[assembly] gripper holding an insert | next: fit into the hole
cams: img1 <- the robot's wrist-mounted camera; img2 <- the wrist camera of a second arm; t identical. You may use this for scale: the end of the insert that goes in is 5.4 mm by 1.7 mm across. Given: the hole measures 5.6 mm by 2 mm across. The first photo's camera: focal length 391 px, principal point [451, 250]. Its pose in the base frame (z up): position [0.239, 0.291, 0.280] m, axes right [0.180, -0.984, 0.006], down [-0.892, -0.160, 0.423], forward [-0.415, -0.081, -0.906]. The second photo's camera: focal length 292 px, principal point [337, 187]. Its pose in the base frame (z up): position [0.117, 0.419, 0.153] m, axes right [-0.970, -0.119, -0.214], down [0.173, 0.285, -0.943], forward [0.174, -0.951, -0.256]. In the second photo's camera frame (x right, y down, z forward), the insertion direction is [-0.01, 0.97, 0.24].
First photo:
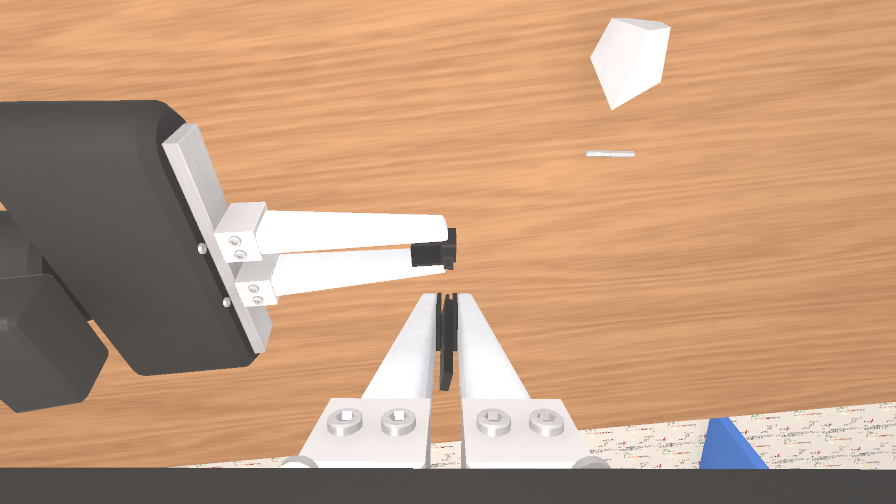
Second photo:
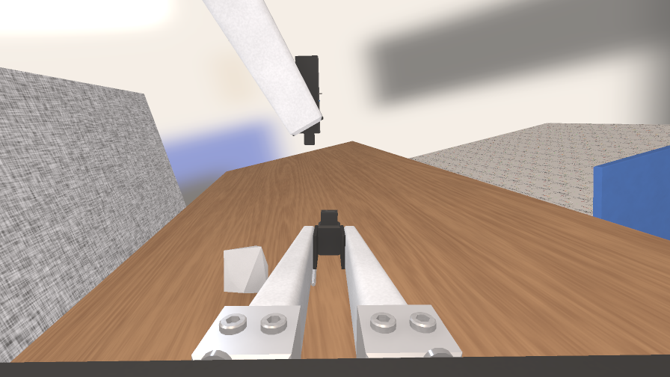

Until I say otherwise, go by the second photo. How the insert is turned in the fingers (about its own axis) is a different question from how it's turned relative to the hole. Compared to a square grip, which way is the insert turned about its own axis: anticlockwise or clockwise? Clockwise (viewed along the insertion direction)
clockwise
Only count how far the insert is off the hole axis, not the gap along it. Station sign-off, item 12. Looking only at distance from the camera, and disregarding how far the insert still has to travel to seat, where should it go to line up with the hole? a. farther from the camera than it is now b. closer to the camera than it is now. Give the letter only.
a
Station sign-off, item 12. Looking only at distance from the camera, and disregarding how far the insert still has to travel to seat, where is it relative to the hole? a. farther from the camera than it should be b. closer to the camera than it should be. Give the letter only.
b
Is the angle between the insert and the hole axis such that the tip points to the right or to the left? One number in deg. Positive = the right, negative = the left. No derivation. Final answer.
1
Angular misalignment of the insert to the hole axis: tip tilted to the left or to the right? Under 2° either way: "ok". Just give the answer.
ok
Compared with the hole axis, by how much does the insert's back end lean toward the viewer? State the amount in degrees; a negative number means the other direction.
0
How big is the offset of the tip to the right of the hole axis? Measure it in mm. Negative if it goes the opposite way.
-10.0
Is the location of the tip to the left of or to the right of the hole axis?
left
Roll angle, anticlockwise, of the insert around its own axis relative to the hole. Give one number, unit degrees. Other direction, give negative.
-8
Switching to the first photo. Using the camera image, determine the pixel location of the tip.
[446, 298]
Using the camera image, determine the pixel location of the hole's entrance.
[448, 263]
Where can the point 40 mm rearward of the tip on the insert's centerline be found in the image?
[446, 380]
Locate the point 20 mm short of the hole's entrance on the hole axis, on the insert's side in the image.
[448, 290]
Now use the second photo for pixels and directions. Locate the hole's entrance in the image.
[329, 211]
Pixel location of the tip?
[309, 144]
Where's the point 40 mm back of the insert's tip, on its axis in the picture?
[306, 57]
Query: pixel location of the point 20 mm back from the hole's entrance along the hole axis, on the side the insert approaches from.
[329, 174]
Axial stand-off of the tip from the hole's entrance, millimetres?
35.1 mm
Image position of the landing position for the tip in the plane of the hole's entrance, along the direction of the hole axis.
[310, 212]
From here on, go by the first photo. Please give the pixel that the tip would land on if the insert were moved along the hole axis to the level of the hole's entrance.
[446, 247]
